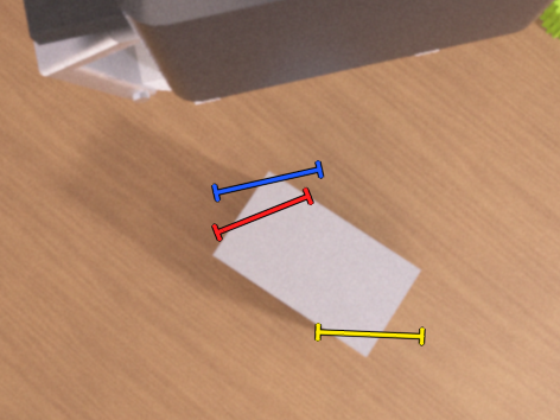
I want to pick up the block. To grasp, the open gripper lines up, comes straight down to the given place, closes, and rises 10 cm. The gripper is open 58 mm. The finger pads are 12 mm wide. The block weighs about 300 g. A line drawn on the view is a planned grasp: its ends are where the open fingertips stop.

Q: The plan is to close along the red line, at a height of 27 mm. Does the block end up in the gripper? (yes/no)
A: no
